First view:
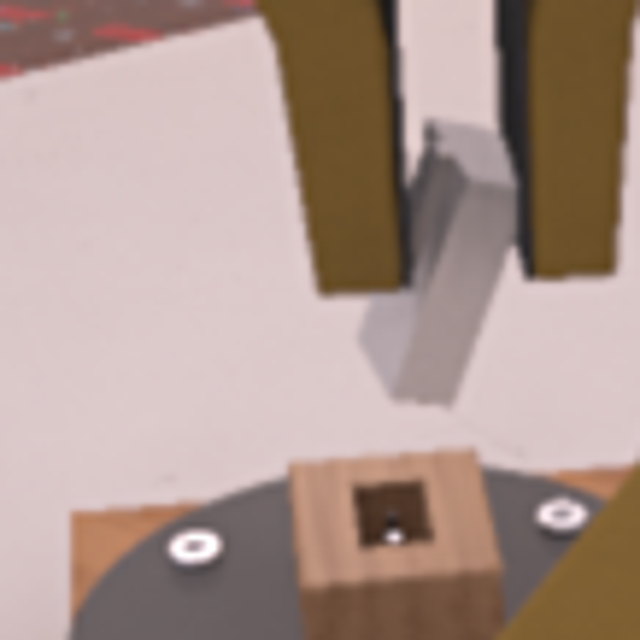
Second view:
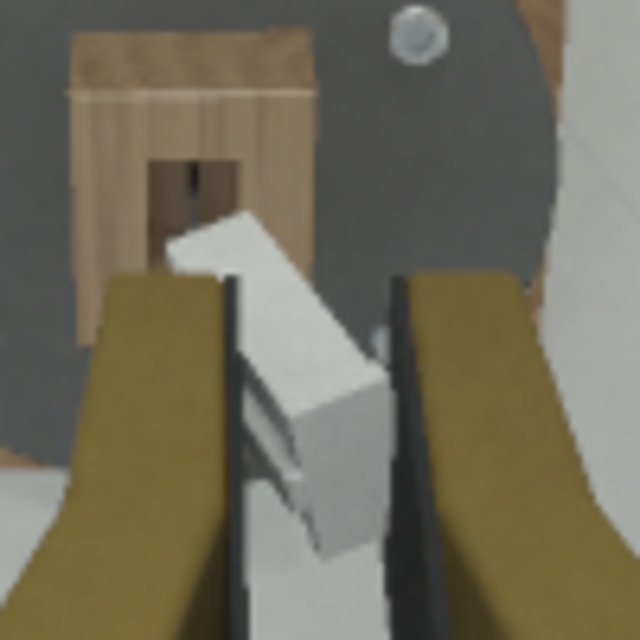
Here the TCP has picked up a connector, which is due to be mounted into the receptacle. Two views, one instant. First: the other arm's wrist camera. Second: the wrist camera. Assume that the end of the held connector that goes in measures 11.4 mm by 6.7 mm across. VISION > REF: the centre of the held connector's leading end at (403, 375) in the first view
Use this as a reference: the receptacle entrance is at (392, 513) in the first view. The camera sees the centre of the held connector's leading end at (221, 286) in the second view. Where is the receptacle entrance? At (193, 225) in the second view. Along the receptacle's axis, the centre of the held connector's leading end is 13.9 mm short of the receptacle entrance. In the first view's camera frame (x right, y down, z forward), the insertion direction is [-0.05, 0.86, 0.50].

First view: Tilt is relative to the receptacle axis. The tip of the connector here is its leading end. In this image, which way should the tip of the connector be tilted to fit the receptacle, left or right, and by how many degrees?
Right, 19.9 degrees

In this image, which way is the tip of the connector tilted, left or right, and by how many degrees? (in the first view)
Left, 19.9 degrees

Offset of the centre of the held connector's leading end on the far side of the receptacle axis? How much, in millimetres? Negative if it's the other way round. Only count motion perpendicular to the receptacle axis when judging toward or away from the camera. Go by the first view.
+3.2

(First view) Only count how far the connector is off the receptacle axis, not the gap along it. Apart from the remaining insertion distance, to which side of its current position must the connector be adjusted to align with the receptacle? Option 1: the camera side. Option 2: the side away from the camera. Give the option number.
1

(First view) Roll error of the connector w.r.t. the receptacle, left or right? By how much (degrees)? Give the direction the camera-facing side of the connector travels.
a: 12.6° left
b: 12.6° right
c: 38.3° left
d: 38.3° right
b

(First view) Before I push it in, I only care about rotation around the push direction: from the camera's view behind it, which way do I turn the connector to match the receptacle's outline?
Clockwise

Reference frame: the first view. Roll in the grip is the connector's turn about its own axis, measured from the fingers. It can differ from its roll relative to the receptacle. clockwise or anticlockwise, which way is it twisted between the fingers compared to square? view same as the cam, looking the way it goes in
anticlockwise

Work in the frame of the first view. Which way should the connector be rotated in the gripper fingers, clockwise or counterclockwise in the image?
Clockwise

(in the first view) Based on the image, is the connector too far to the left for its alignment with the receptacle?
No

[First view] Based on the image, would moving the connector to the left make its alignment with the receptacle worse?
No

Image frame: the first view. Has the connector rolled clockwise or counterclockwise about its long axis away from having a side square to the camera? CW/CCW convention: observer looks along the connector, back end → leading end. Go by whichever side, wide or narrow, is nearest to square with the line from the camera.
counterclockwise
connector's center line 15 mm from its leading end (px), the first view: (450, 243)
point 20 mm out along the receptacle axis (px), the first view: (382, 337)
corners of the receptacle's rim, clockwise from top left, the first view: (350, 485), (424, 479), (435, 542), (359, 548)
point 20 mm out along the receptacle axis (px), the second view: (195, 366)
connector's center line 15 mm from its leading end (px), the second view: (298, 392)
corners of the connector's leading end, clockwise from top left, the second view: (163, 241), (247, 208), (276, 329), (196, 362)
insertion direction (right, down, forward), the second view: [0.06, -0.59, 0.80]
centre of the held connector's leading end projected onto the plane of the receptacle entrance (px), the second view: (217, 192)
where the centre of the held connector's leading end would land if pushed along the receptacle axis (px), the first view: (409, 495)

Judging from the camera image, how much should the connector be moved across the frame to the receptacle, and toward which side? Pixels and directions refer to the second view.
2.0 mm toward the left
